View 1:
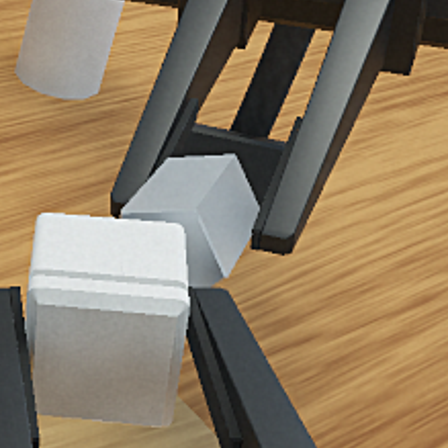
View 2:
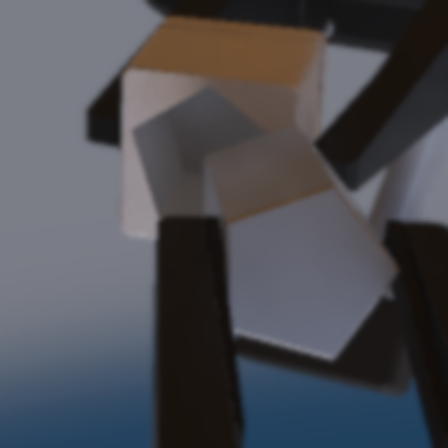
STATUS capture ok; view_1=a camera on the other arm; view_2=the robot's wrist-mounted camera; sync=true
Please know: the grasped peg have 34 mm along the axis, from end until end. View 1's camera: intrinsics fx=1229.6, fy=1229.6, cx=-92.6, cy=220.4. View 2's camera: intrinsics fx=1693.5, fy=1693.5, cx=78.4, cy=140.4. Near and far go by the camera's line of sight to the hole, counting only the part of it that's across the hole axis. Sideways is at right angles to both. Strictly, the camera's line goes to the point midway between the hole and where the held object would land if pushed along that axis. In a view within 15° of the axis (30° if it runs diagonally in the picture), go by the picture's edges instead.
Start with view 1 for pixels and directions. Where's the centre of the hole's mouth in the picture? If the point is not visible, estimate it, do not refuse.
(104, 279)
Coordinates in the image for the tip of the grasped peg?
(163, 259)
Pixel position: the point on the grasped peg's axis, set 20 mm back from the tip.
(190, 222)
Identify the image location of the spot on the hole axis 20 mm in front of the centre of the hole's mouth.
(106, 218)
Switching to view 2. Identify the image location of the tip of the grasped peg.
(271, 200)
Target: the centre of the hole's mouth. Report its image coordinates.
(206, 162)
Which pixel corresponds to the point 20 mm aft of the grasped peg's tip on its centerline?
(289, 241)
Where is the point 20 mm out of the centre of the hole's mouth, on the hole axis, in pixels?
(171, 222)
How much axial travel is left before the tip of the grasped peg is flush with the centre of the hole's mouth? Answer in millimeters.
3.9 mm
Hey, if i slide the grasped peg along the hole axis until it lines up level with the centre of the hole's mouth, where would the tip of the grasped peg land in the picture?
(276, 189)
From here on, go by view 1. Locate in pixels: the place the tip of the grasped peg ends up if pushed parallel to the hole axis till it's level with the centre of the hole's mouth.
(163, 272)
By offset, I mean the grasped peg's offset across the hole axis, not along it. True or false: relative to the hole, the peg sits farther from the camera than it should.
False
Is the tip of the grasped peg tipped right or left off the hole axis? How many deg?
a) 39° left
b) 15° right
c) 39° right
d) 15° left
d
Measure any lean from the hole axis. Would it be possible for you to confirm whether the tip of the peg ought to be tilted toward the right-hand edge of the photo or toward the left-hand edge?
It ought to be tilted toward the right-hand edge.
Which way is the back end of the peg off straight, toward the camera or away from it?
Away from the camera, by 13°.
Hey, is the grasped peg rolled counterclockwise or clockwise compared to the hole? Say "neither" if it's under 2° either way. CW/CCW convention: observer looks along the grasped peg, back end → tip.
clockwise
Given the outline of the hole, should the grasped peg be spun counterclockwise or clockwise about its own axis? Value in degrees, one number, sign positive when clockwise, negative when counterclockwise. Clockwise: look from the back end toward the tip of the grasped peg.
-14
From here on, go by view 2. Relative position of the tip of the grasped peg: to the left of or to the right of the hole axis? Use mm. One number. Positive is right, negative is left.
10.3
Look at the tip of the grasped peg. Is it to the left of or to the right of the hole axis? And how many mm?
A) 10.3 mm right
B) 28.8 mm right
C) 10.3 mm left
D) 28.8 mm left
A
